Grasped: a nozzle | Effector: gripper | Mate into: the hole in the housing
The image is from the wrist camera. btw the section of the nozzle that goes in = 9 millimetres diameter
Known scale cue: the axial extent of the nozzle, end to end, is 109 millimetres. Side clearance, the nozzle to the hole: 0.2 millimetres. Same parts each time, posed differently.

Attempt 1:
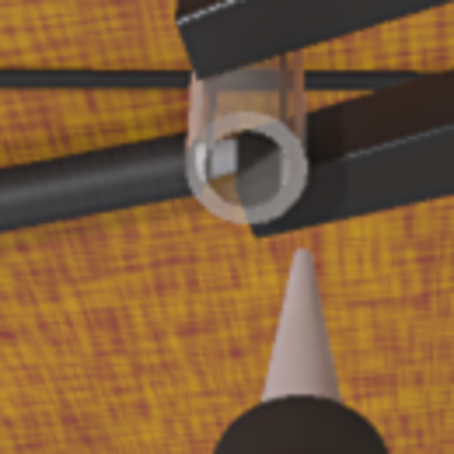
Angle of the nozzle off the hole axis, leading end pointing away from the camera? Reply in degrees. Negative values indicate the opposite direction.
7
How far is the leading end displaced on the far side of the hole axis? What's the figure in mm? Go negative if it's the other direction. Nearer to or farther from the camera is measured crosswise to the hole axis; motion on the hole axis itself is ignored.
-4

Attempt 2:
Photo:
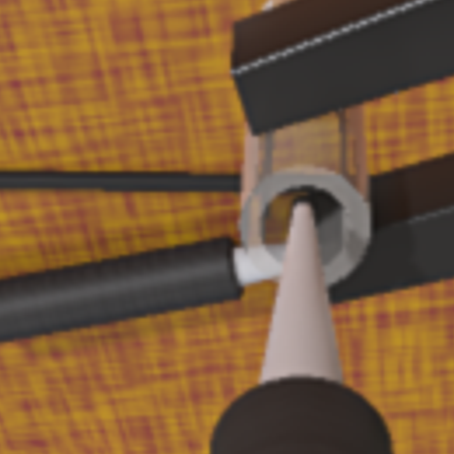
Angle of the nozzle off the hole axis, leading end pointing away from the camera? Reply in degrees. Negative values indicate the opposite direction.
-1
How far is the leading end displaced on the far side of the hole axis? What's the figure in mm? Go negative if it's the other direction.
-5

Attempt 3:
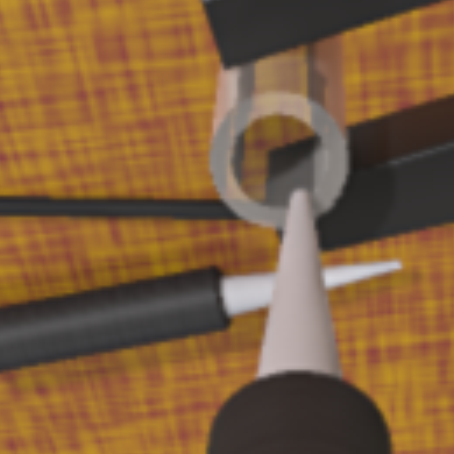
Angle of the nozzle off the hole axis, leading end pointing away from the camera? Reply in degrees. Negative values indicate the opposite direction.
-5
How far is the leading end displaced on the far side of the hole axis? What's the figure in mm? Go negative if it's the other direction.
3
